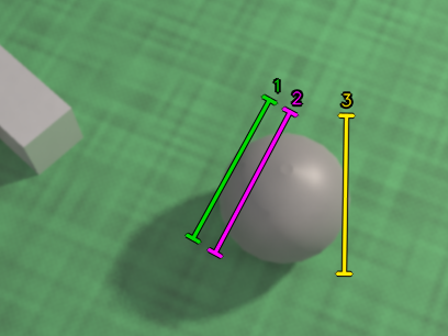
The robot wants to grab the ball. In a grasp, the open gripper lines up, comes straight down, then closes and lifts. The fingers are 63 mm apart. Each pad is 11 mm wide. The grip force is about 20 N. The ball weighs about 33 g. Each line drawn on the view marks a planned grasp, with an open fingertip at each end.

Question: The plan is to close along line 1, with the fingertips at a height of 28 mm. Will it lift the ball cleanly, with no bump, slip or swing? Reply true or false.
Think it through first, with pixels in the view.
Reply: Open fingertips: [193, 238] and [269, 99]
Way in: clear.
The fingers overlap it by 13 mm from their tips.
They meet a corner or a slope.
That's too steep for friction to hold.
Answer: false
